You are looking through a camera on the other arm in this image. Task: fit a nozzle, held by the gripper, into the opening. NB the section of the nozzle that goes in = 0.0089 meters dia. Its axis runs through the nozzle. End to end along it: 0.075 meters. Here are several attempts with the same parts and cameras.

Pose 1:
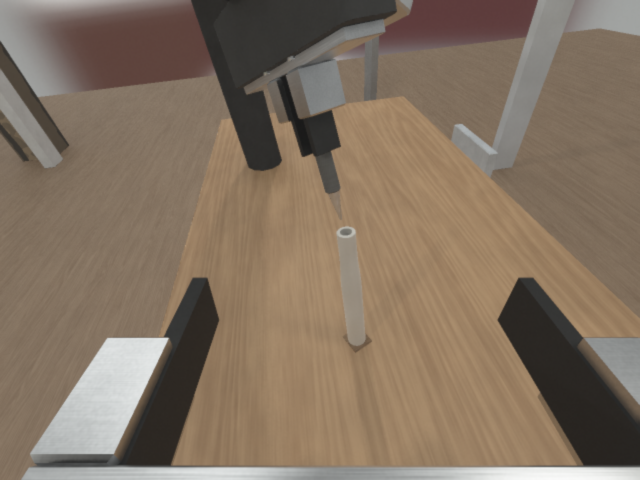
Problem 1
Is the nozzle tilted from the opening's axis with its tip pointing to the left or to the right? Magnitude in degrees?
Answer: 9° right
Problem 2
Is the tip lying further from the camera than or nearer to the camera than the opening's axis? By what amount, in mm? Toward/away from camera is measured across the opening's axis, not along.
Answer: 2 mm nearer
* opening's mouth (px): [346, 231]
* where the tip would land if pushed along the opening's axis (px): [342, 233]
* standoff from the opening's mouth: 13 mm

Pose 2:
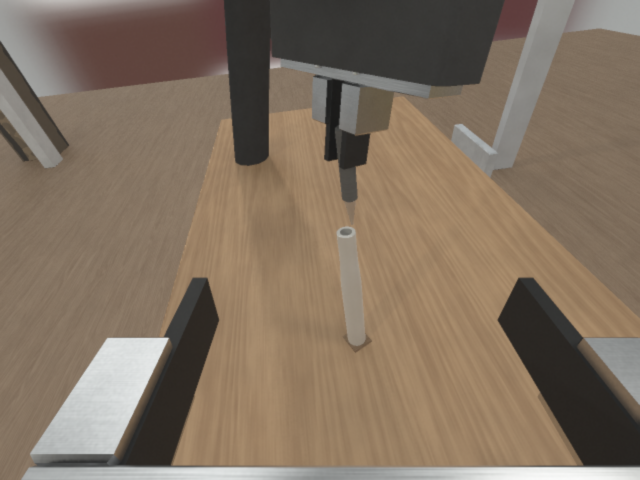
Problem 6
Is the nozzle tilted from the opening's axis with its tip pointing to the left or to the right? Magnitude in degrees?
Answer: 0°
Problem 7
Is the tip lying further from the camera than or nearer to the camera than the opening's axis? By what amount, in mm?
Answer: 3 mm further
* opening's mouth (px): [346, 231]
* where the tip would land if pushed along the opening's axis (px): [352, 229]
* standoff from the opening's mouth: 4 mm

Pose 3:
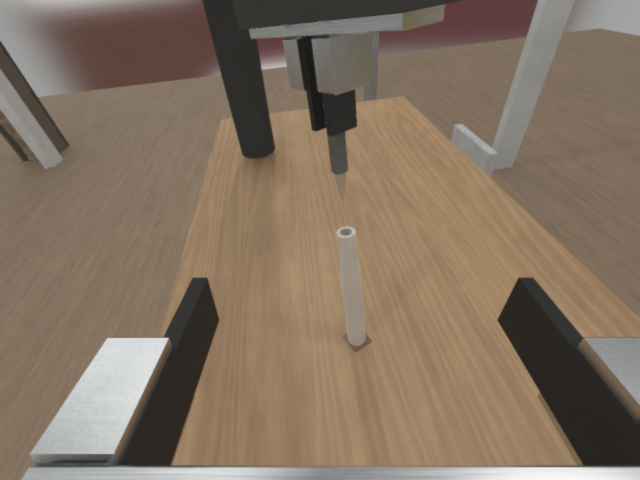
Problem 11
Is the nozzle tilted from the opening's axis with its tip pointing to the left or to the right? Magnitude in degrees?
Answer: 0°
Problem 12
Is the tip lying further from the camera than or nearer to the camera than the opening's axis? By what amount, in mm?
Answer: 0 mm
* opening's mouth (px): [346, 231]
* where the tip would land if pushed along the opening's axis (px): [346, 231]
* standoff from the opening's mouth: 29 mm

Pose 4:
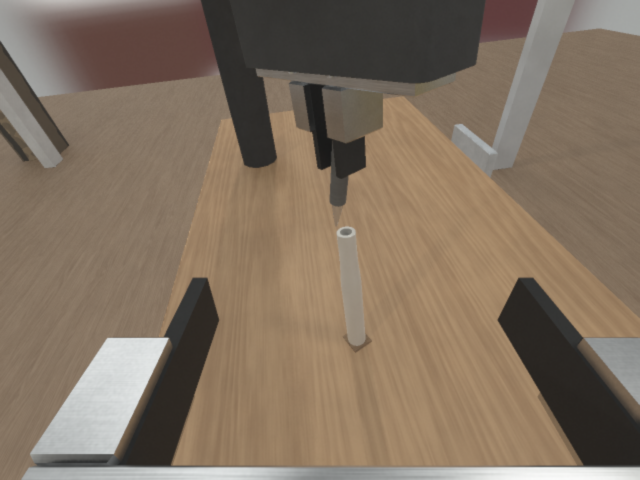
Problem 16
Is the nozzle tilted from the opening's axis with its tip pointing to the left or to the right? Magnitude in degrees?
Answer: 8° left
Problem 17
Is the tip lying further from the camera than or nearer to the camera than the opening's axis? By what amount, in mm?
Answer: 5 mm nearer
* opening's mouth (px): [346, 231]
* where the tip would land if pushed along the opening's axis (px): [337, 236]
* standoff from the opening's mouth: 10 mm

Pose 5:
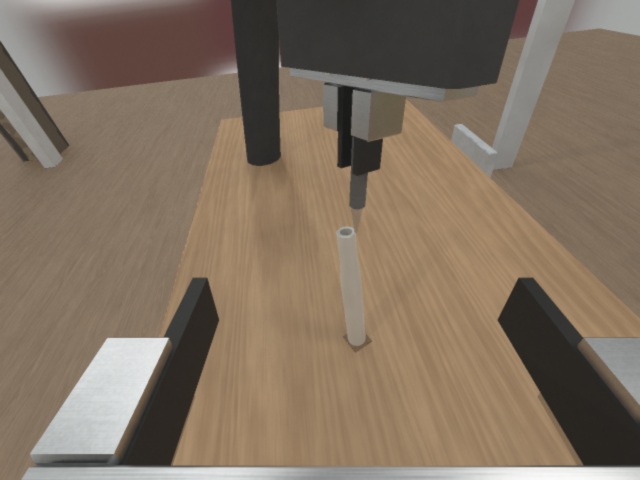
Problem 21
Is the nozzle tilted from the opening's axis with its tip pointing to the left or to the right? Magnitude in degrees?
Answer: 7° left
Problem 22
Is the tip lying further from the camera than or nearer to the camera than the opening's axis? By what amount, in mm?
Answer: 5 mm nearer
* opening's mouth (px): [346, 231]
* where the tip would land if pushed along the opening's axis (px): [355, 234]
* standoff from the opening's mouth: 2 mm

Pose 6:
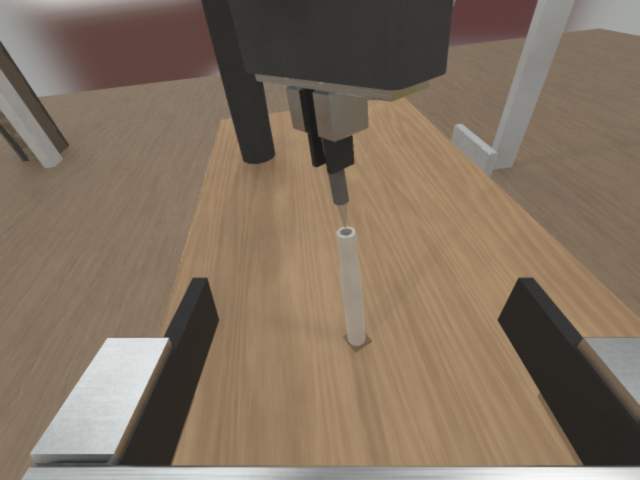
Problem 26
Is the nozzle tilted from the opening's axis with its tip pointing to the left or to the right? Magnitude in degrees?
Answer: 3° right
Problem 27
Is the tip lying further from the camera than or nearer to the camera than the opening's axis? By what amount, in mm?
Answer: 0 mm
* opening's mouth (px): [346, 231]
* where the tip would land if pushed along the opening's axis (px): [346, 231]
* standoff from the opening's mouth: 4 mm

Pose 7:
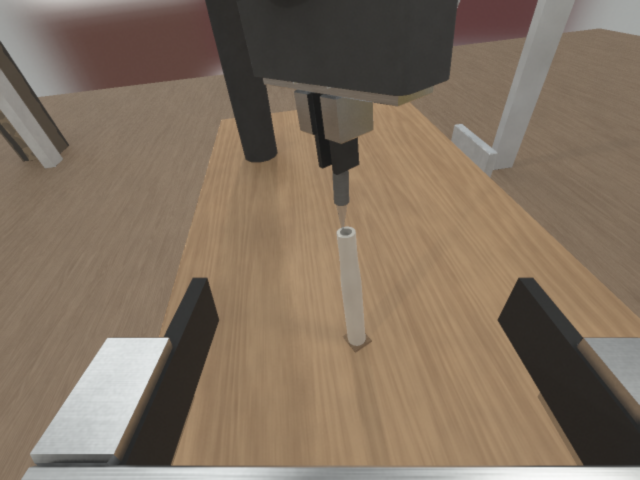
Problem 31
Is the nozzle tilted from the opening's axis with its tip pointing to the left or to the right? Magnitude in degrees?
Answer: 3° left
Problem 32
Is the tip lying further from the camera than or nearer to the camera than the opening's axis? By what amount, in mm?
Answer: 4 mm further
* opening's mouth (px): [346, 231]
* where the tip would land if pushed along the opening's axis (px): [342, 229]
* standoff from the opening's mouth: 0 mm

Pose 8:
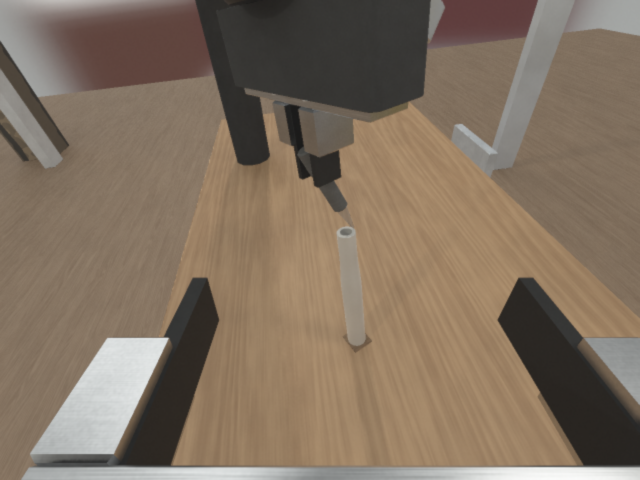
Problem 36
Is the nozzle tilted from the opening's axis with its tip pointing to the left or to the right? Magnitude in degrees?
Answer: 21° right
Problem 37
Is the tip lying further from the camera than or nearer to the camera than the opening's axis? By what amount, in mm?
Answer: 3 mm further
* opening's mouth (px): [346, 231]
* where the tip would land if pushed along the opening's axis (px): [353, 228]
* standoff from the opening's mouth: 1 mm
